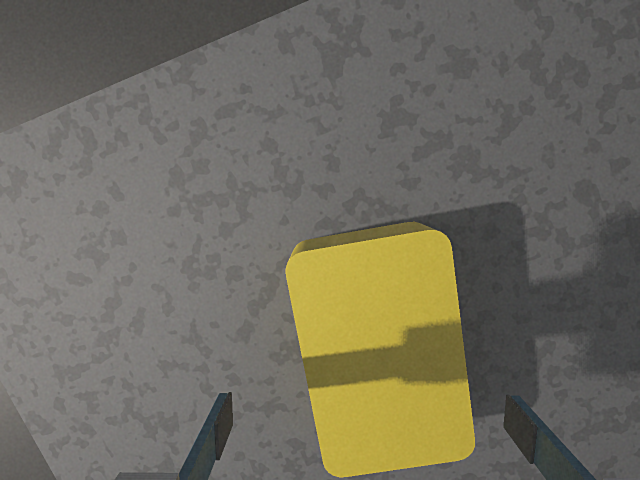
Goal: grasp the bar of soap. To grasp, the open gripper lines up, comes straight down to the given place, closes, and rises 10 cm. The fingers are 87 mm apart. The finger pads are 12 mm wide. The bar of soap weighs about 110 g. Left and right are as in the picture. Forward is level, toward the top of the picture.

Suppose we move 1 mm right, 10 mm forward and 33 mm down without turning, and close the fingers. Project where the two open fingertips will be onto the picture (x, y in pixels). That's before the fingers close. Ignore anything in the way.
[256, 335] and [469, 336]

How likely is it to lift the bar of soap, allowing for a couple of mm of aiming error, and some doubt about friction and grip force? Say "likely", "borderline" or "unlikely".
likely
